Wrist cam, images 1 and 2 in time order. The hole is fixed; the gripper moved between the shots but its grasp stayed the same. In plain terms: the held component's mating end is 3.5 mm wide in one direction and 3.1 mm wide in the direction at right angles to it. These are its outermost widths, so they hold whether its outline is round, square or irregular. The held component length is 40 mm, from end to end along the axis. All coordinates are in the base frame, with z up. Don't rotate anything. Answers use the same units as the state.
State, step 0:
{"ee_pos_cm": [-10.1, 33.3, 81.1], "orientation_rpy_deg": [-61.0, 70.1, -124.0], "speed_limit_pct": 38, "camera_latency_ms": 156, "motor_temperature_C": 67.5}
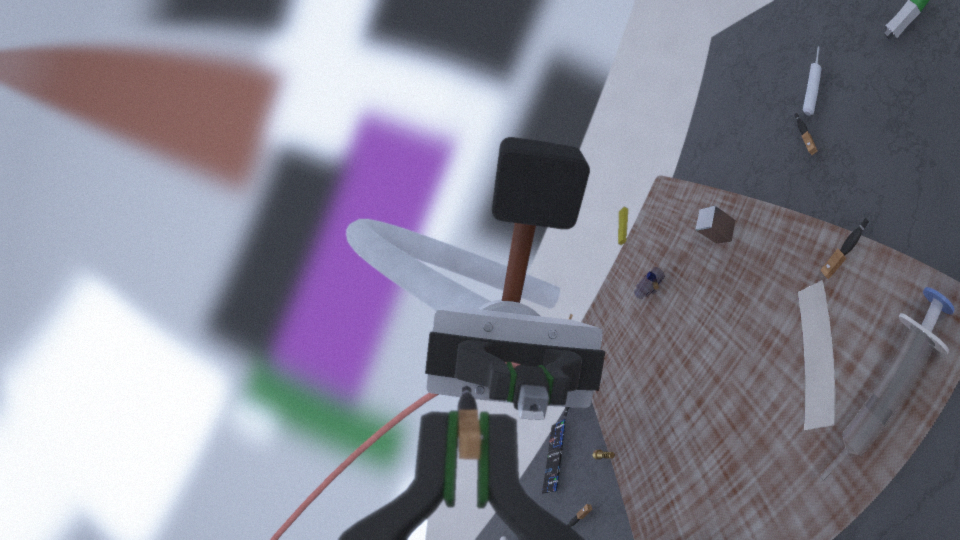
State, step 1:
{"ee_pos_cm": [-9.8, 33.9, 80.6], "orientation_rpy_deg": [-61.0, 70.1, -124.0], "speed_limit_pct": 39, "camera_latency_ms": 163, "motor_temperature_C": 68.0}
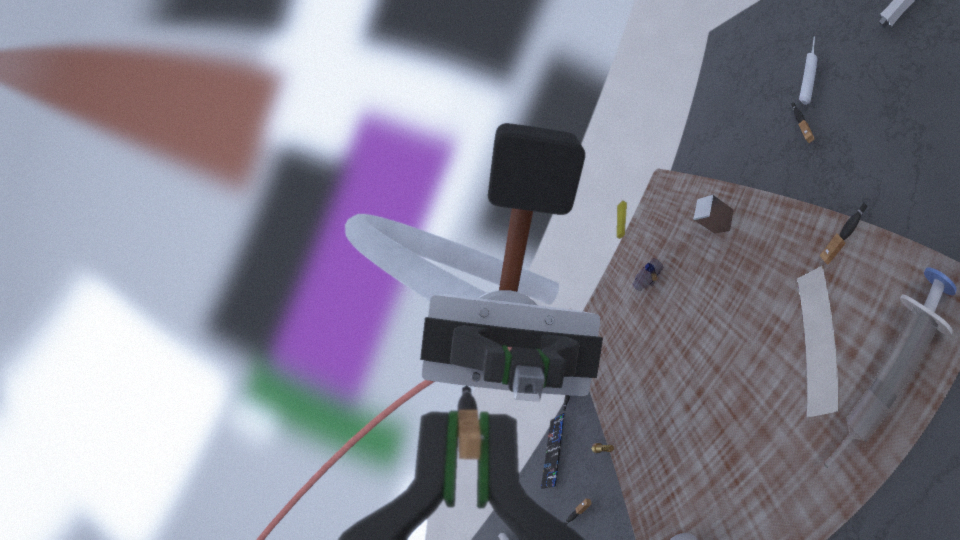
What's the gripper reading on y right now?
33.9 cm
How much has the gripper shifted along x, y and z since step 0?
[0.3, 0.6, -0.5]
